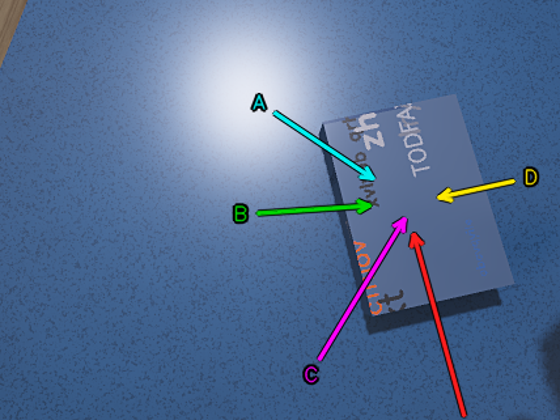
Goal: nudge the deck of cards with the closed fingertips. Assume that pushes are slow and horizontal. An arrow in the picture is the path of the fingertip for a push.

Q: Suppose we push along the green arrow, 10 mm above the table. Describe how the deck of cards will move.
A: It slides along with almost no turn.
